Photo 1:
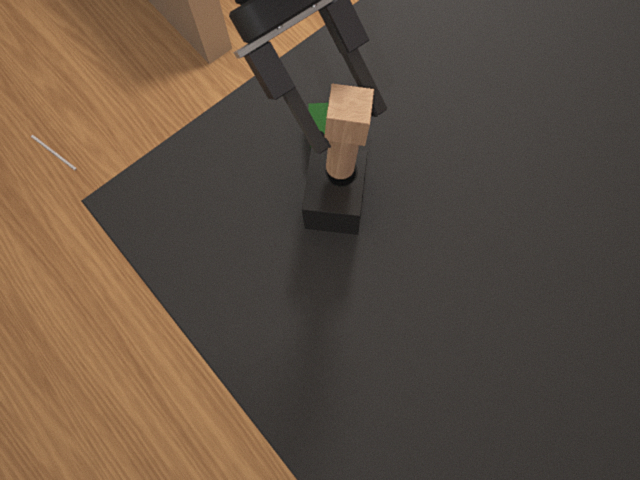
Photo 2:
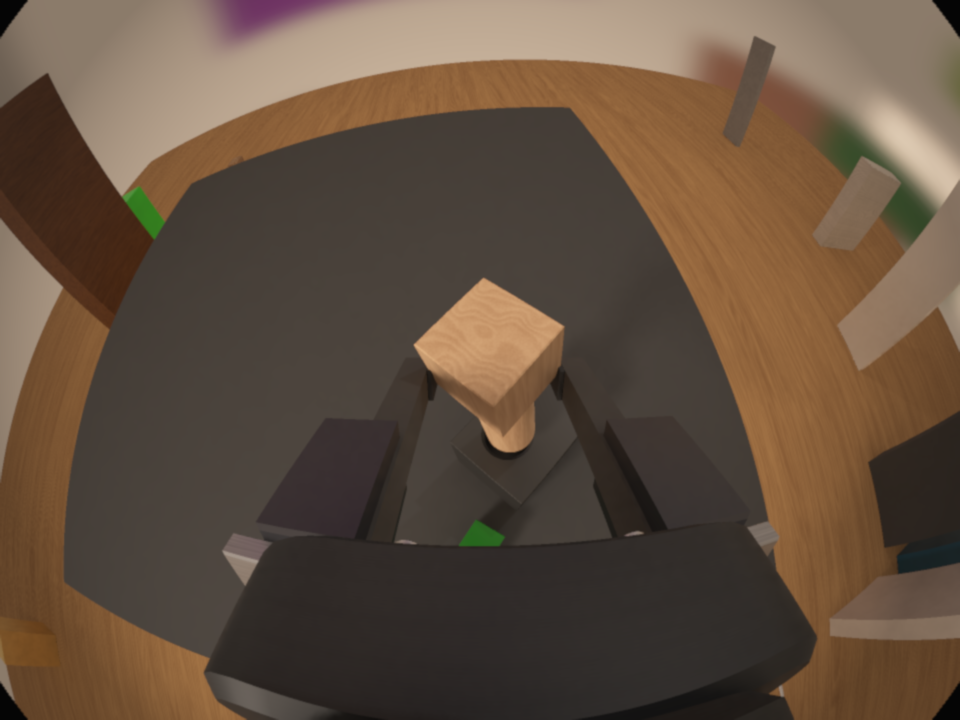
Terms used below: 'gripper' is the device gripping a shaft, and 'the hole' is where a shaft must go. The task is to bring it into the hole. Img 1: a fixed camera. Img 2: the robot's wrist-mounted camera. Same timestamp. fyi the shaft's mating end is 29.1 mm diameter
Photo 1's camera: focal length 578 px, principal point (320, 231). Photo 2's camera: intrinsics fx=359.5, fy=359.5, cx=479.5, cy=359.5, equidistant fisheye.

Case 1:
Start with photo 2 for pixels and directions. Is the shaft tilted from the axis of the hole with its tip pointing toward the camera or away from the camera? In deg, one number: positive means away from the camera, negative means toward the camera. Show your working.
If it were straight, the shaft would be seen about 18° from end-on
It's seen about 18° from end-on
Its back end leans 18 - 18 = 0°
=> 0

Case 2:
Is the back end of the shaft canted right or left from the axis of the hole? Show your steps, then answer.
Tip at (510, 429)
50 mm back along its center line: (503, 398)
If it were straight, that would be at (514, 397)
The difference has a component of 10.9 px left
At about 2.1 px/mm, that's 10.9 / 2.1 = 5.2 mm
Its back end leans asin(5.2 / 50) = 6° that way, so its tip points right
=> Left
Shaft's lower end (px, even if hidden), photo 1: (340, 167)
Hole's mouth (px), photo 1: (341, 172)
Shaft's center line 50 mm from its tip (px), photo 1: (344, 140)
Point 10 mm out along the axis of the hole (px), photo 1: (341, 168)
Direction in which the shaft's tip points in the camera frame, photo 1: [-0.05, 0.41, 0.91]
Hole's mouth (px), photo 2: (507, 434)
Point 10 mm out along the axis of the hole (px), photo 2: (507, 429)
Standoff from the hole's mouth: 12.7 mm
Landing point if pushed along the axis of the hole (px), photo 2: (510, 435)
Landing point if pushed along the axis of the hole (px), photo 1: (340, 172)

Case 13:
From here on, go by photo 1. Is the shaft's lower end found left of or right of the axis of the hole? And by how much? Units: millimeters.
Left, 1.7 mm
